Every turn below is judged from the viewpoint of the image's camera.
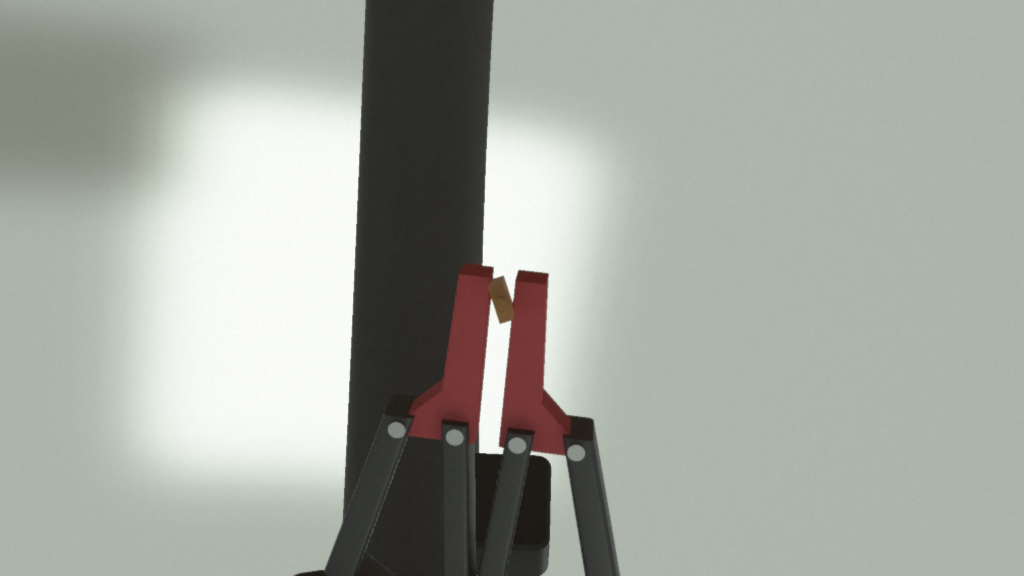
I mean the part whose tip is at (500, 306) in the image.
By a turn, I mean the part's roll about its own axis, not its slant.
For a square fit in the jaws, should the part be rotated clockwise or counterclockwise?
Clockwise
